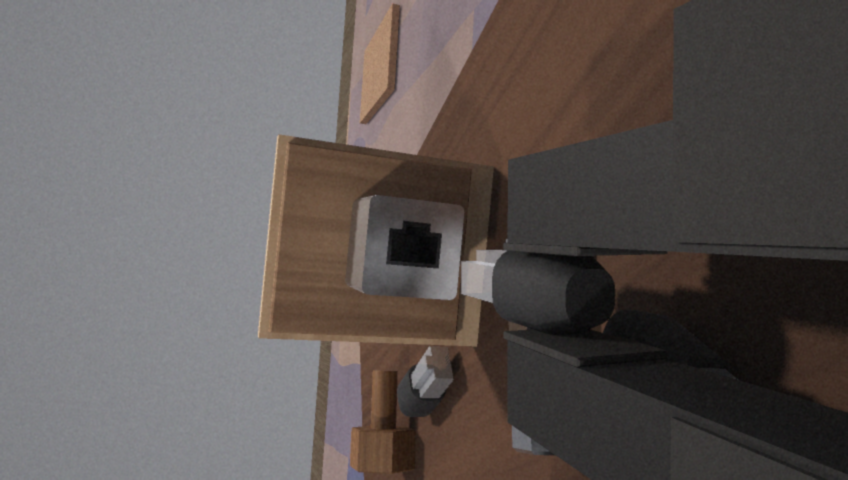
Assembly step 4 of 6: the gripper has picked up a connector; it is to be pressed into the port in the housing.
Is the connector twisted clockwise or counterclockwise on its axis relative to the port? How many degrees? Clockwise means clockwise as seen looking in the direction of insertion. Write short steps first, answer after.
Across its leading end, its midline runs from (486, 297) to (486, 255)
Matched to the port, that would run from (484, 297) to (488, 255)
So it's rolled about 6° counterclockwise
Answer: counterclockwise, 6 degrees
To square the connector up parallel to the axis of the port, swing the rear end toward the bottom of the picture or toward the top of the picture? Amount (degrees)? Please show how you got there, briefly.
Leading end at (486, 276)
30 mm back along its center line: (575, 294)
If it were straight, that would be at (567, 291)
The difference has a component of 1.8 px toward the bottom of the picture
At about 6.33 px/mm, that's 1.8 / 6.33 = 0.3 mm
Its rear end leans asin(0.3 / 30) = 1° that way, so its leading end points toward the top of the picture
Answer: up, 1 degree
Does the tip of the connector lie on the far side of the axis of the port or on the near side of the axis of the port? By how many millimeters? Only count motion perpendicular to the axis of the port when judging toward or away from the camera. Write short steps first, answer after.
Leading end at (486, 276), port at (414, 248)
Gap along the axis ≈ 30.7 mm
Pushed straight in, it lands at (435, 267)
Its miss has a component of 23.3 px to the far side
Scale that way ≈ 3.7 px/mm
Offset = 23.3 / 3.7 = 6.3 mm
Answer: far side, 6.3 mm
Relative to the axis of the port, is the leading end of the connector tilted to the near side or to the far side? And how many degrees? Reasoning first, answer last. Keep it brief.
If it were straight, the connector would be seen about 26° from end-on
It's seen about 28° from end-on
Its rear end leans 28 - 26 = 2° to the far side, so its leading end points to the near side
Answer: near side, 2 degrees
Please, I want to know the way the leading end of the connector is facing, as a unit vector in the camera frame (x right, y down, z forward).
[-0.37, -0.04, 0.93]
